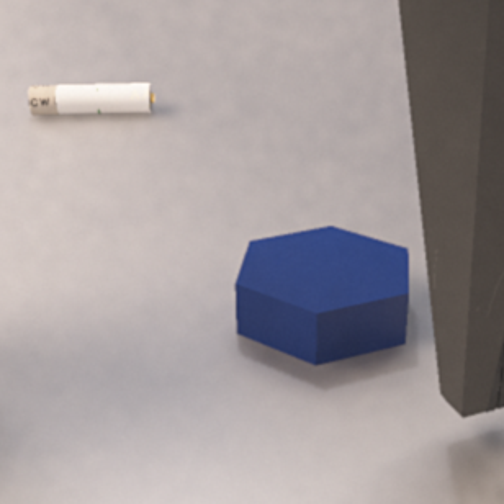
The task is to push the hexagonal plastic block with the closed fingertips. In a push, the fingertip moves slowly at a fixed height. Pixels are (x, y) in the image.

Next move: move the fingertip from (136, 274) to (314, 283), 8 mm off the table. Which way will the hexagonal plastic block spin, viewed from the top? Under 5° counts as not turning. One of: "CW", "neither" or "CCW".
neither

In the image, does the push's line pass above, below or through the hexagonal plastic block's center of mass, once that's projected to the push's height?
Through it

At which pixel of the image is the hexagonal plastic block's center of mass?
(324, 290)

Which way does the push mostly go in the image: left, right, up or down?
right
